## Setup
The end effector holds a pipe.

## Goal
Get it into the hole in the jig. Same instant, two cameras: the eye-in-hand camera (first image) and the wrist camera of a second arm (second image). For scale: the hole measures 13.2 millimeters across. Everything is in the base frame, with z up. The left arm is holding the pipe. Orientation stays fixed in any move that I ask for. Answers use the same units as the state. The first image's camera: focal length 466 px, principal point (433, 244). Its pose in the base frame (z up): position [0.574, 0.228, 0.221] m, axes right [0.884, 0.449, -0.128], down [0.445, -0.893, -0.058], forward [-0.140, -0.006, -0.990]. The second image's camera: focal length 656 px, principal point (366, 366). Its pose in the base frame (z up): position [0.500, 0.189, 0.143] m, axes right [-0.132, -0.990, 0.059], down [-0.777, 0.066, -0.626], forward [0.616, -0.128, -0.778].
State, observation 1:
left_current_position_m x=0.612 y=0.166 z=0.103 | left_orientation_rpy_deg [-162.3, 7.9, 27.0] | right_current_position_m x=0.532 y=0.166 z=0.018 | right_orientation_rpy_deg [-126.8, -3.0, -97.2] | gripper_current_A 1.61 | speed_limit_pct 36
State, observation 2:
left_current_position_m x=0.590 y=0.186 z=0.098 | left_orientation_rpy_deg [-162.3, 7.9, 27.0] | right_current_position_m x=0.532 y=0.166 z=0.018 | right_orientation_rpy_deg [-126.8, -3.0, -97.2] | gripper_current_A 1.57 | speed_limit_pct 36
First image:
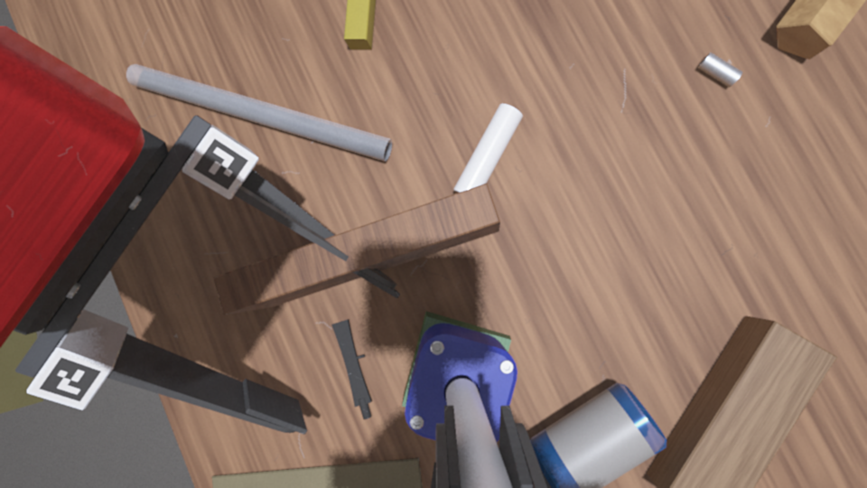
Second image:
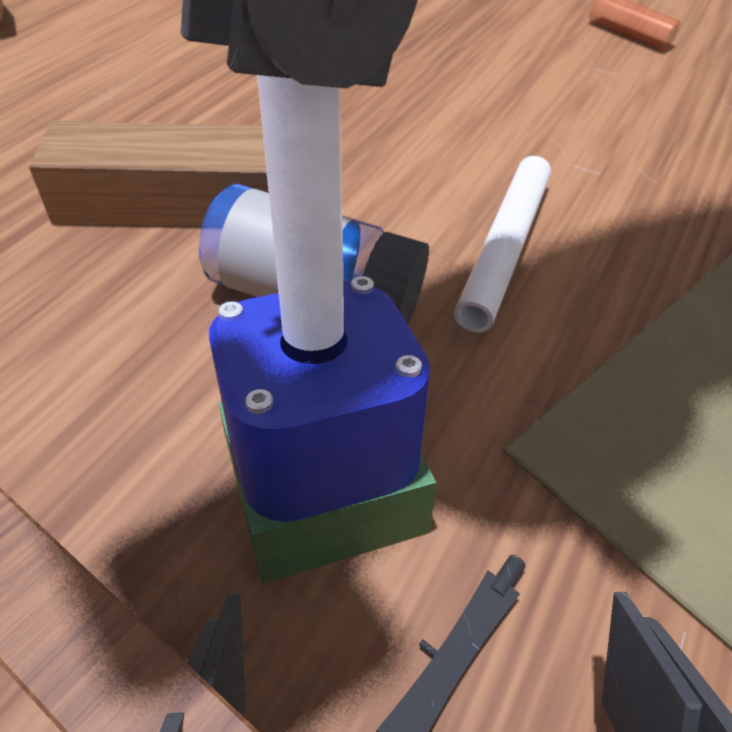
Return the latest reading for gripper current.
1.57 A
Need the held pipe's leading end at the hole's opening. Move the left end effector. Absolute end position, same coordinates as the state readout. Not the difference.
x=0.590 y=0.186 z=0.095
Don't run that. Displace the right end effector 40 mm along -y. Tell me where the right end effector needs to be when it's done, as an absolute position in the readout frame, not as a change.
x=0.532 y=0.126 z=0.018
